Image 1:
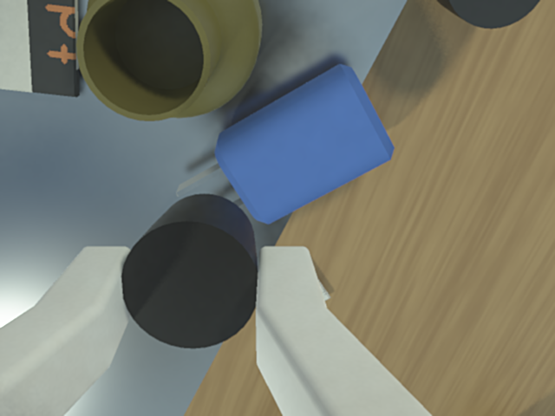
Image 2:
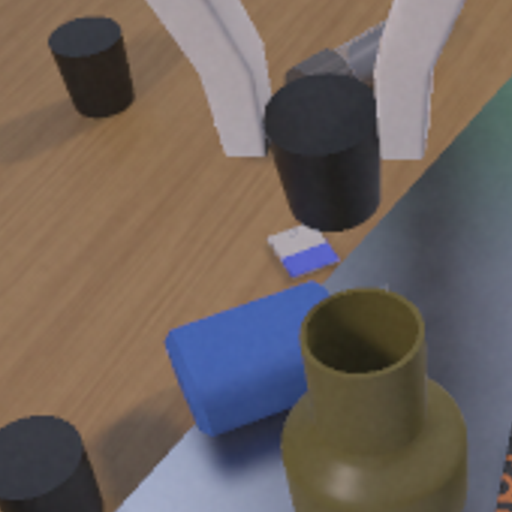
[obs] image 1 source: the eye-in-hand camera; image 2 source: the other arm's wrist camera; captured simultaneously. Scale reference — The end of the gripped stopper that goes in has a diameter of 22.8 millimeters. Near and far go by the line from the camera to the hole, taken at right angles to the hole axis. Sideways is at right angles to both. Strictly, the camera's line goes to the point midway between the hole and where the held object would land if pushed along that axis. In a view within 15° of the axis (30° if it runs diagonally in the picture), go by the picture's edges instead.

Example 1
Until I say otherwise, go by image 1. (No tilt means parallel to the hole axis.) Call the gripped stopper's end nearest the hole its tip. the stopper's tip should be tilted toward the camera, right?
yes
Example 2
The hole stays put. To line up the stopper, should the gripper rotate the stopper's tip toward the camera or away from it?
Rotate the tip 7° toward the camera.
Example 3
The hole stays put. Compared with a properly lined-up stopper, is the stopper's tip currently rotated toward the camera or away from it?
The tip is rotated 7° away from the camera.
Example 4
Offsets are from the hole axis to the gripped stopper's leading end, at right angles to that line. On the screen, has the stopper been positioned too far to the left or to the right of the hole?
It has been positioned too far to the right.
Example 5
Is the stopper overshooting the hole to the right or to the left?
right
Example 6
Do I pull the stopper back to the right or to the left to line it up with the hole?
left
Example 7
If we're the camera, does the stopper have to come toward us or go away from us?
toward us
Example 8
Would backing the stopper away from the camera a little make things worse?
Yes
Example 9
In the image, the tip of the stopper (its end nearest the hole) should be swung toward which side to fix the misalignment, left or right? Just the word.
left
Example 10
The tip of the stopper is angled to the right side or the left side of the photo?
It is angled to the right side.
